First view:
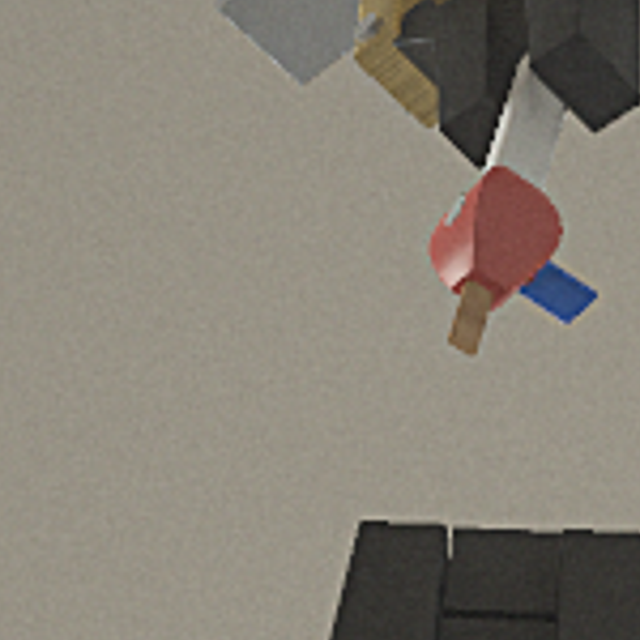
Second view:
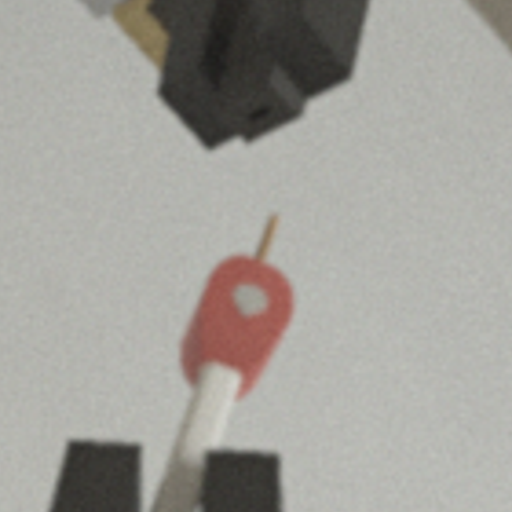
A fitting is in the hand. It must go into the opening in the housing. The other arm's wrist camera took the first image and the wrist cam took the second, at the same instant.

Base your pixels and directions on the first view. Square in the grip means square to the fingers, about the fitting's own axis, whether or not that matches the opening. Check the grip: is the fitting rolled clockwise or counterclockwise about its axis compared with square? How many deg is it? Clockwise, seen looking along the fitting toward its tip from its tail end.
Can't tell exactly from this view: somewhere between 37° clockwise and 1° clockwise. I'd look again from closer, or from another side.

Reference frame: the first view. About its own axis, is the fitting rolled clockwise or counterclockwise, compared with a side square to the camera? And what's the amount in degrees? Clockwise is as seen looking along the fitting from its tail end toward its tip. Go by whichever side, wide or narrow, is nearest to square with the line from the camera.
Unclear from this view: probably between 2° counterclockwise and 42° counterclockwise. I'd look again from closer, or from another side.

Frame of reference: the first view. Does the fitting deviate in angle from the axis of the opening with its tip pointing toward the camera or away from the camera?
Away

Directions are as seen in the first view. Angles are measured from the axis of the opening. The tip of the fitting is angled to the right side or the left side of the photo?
It is angled to the left side.

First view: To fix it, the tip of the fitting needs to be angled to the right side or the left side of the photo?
It needs to be angled to the right side.

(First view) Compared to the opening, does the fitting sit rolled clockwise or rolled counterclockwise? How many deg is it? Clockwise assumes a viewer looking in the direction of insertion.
Can't tell exactly from this view: somewhere between 27° counterclockwise and 63° counterclockwise. A closer look or another angle would help.
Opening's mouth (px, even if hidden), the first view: (507, 553)
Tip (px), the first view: (462, 346)
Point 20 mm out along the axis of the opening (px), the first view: (518, 404)
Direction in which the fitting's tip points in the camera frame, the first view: [-0.17, 0.80, -0.57]
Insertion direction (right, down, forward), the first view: [-0.04, 0.80, -0.60]
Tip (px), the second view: (272, 223)
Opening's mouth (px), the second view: (258, 114)
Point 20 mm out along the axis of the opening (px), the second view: (240, 202)
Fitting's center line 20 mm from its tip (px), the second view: (232, 338)
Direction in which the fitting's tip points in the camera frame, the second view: [0.23, -0.81, 0.54]
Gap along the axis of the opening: 28.3 mm
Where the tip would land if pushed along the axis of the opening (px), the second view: (295, 94)
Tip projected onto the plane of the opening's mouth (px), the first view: (438, 549)

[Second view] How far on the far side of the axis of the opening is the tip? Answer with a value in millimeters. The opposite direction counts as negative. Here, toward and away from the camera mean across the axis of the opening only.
-4.7

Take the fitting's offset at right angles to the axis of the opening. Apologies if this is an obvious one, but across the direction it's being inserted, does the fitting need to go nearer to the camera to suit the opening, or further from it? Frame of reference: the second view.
further
